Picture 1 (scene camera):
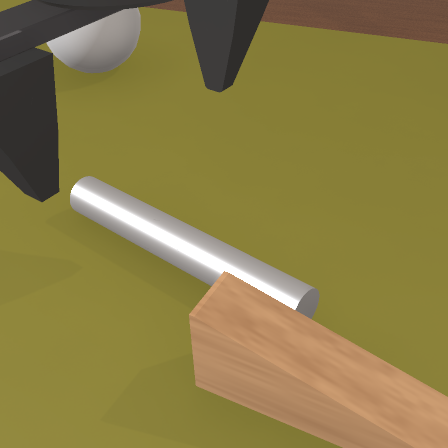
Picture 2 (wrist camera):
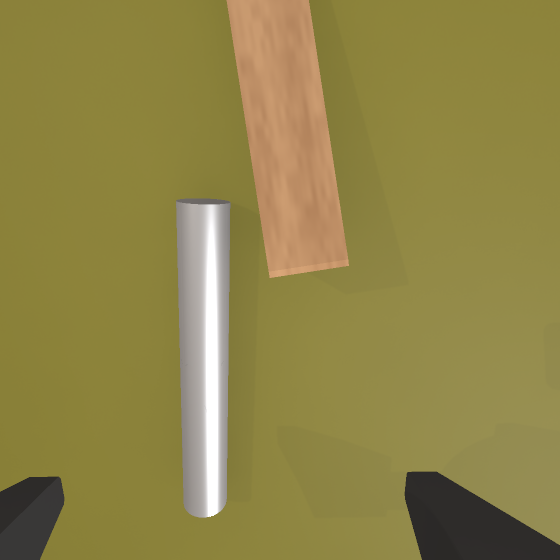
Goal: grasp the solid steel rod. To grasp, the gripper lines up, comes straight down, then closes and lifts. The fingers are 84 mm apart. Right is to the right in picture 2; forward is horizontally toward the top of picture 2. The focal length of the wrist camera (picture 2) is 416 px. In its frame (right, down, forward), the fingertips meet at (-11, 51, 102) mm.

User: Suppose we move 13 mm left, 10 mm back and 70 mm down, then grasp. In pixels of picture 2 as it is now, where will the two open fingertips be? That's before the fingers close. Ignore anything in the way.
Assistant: (117, 378) and (321, 376)

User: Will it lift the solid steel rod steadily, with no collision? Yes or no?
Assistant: Yes

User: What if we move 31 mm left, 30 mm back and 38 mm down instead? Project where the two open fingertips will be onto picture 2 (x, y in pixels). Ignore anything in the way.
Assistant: (39, 476) and (278, 473)

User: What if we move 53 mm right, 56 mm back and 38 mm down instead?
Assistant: (277, 532) and (501, 529)

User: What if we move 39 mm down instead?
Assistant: (120, 398) and (371, 395)

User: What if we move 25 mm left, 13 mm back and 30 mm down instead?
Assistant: (35, 450) and (296, 447)

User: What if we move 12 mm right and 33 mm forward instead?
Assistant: (93, 367) and (470, 363)

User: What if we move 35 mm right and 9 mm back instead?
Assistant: (207, 515) and (539, 510)
